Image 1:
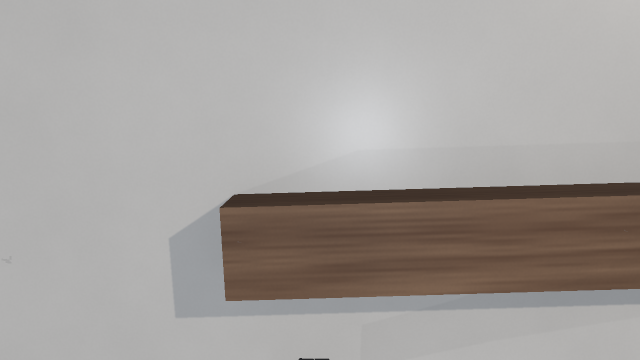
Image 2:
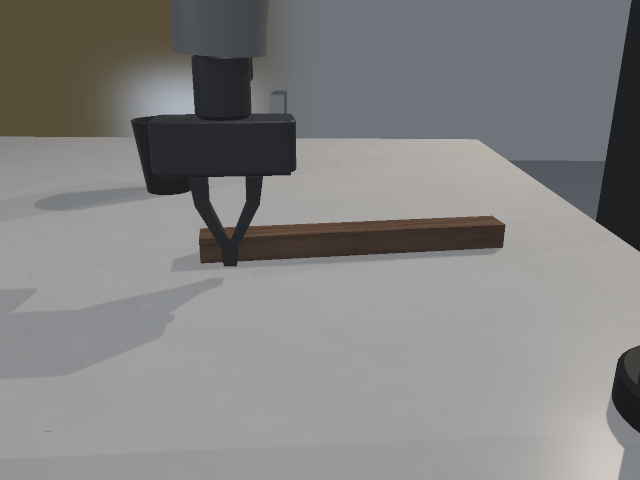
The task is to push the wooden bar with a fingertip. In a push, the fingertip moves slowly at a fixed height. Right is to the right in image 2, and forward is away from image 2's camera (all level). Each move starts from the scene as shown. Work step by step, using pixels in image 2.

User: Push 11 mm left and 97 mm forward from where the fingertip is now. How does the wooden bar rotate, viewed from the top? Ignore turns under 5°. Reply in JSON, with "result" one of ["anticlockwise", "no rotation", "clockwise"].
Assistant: Center of mass: [354, 238]
Path: [230, 263] to [234, 226]
Looking along the push, its line passes 108 mm left of the center of mass.
Pushing on the left turns it clockwise.
Answer: {"result": "clockwise"}

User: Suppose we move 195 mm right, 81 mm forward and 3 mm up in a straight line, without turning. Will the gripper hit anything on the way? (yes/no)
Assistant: Path of the gripper's tip: [230, 263] to [453, 229]
Height above the table: 12 mm to 14 mm
After 108 mm, a finger hits the wooden bar at [344, 232].
Answer: yes

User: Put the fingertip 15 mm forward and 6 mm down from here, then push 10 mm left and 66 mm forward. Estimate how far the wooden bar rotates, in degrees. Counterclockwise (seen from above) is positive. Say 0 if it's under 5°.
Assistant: Center of mass: [354, 238]
Path: [233, 263] to [231, 238]
Looking along the push, its line passes 109 mm left of the center of mass.
Pushing on the left turns it clockwise.
Answer: -18
